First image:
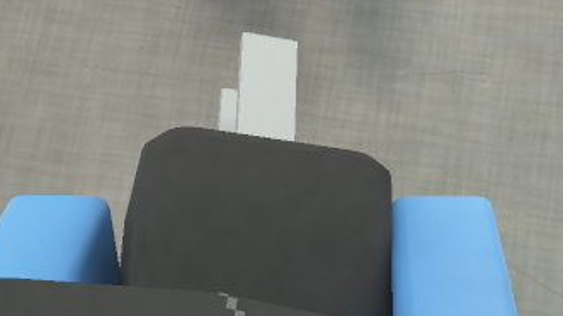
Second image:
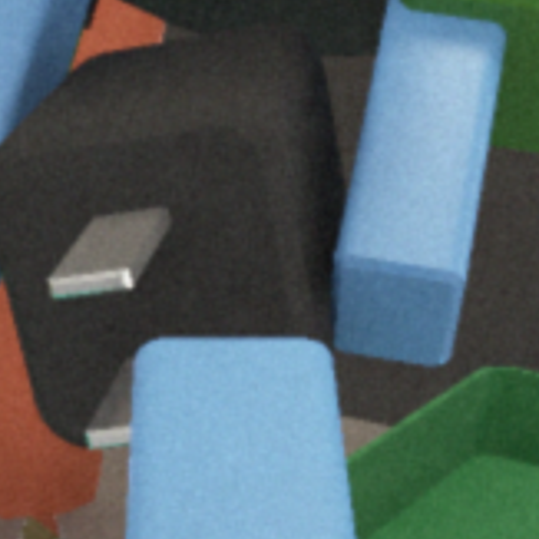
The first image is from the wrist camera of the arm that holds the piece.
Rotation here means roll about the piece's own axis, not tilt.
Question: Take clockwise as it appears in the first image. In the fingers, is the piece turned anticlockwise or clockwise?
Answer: clockwise

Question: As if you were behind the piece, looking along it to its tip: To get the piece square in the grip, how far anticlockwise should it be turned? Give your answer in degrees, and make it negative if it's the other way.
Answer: +18
